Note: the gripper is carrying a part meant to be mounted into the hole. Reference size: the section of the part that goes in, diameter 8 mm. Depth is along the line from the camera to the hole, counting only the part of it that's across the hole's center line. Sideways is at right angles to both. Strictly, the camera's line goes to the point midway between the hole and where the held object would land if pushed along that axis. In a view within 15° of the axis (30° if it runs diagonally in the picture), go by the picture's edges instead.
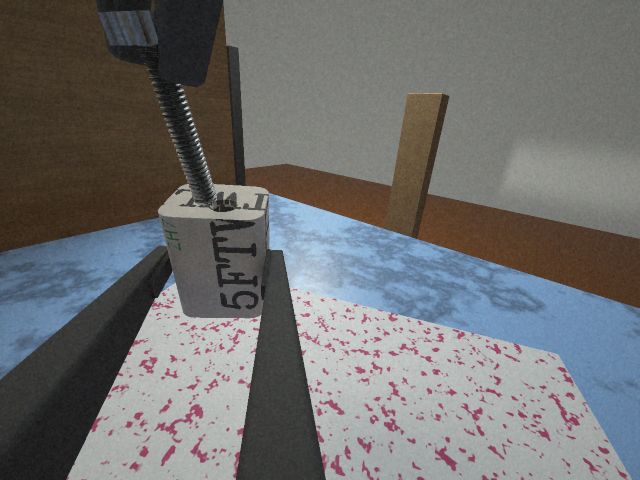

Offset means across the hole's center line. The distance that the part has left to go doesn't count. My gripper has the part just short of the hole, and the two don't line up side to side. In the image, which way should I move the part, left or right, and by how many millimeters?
Right, 5.7 mm
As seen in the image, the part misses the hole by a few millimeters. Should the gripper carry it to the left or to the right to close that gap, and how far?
To the right, 5.7 mm
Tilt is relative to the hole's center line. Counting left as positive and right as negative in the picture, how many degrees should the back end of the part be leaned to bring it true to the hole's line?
-9°
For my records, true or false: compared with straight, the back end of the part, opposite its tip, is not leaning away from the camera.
True
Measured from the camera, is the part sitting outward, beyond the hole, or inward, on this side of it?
Inward
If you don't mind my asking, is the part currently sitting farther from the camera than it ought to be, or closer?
closer
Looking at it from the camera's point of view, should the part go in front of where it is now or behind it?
behind
